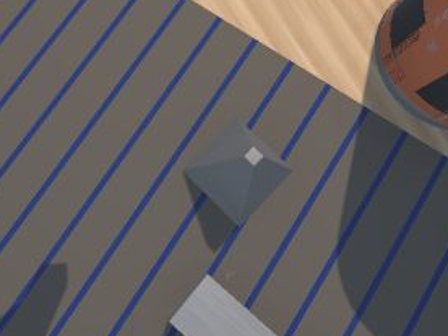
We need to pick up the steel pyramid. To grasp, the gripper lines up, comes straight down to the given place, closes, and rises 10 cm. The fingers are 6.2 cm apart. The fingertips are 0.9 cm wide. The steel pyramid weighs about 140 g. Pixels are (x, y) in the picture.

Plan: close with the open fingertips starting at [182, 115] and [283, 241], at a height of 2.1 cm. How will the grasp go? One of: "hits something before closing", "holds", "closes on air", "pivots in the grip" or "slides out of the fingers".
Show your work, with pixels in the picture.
Way in: clear.
The fingers overlap it by 1.5 cm from their tips.
Width at the pads: 1.8 cm
Once gripped, the pads press on it about 25° from head-on.
Weight: about 140 g
Center of mass: [241, 167], 0.6 cm horizontally from the middle of where it's gripped
The pads can hold that.
Answer: holds
